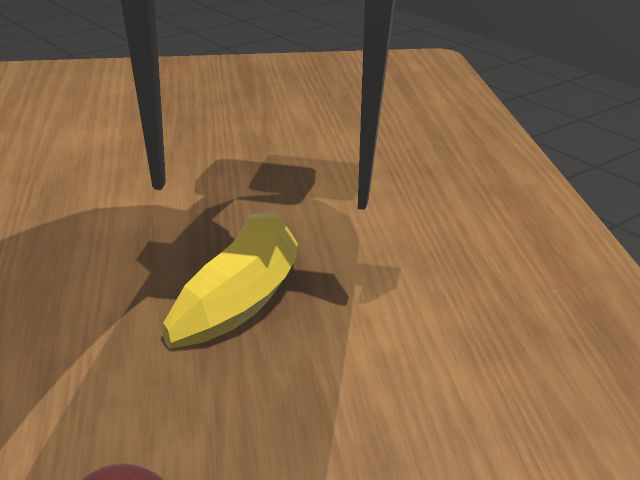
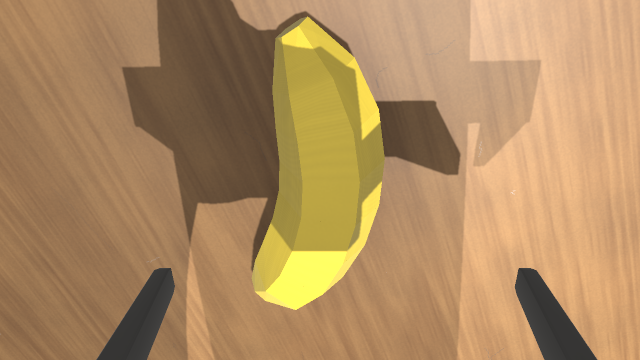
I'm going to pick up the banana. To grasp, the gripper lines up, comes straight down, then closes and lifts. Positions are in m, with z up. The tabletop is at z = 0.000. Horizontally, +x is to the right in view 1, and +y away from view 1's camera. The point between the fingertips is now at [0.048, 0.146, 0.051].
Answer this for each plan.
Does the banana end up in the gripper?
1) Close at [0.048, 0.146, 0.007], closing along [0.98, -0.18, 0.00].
Yes.
